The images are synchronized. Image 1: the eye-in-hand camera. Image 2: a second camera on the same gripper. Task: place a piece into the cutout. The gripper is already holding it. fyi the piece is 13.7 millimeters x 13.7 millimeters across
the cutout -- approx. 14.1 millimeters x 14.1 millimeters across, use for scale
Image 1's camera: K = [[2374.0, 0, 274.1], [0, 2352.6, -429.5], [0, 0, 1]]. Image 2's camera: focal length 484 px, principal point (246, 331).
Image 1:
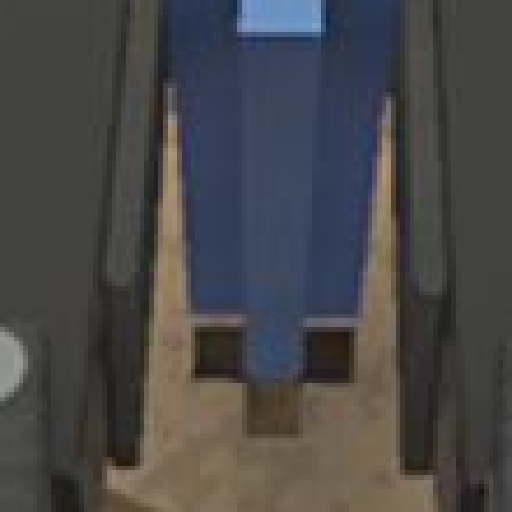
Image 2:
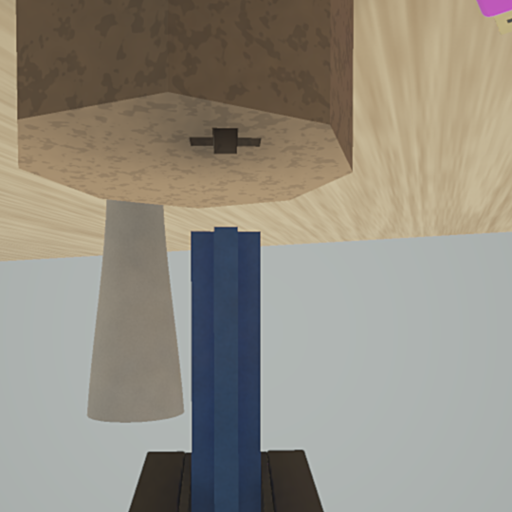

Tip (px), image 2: (225, 233)
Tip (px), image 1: (274, 289)
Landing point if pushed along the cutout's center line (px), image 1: (273, 353)
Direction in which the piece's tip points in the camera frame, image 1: [-0.01, 0.56, 0.83]
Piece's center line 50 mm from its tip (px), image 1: (280, 43)

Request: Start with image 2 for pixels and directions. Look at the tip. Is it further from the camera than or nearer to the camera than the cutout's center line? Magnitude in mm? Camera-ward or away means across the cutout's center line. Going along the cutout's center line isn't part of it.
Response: 0.0 mm
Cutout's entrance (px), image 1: (274, 354)
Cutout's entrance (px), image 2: (225, 141)
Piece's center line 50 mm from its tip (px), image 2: (226, 481)
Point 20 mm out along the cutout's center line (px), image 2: (225, 243)
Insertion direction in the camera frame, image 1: [-0.01, 0.56, 0.83]
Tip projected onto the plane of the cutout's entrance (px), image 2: (225, 141)
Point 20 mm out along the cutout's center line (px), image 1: (275, 282)
